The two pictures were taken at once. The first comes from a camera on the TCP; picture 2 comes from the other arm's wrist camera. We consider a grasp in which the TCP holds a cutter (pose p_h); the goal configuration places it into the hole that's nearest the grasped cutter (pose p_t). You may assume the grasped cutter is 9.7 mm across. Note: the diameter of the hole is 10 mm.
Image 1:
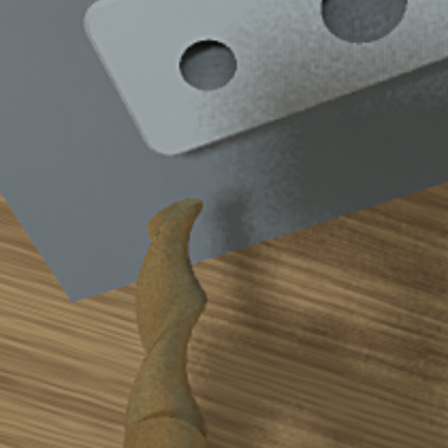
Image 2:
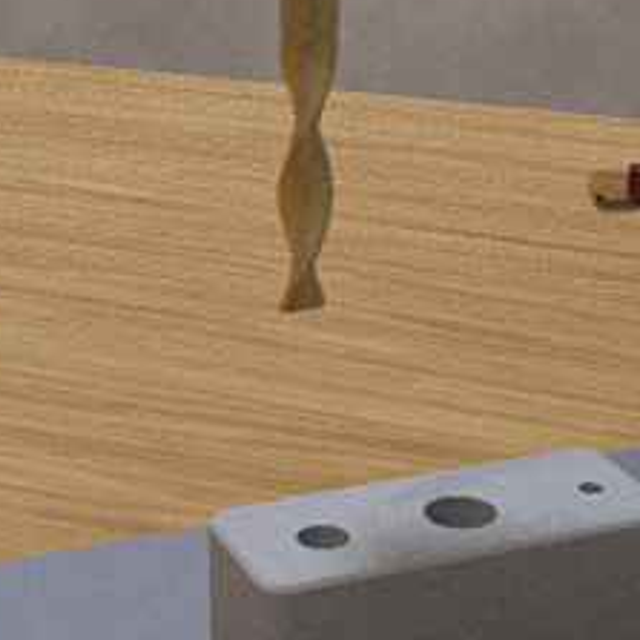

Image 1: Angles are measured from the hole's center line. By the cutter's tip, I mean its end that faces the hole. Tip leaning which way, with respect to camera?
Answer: Away from the camera.
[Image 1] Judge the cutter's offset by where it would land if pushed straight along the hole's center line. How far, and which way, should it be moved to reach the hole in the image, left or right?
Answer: 4.1 mm right
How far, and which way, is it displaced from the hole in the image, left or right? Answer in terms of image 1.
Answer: 4.1 mm left
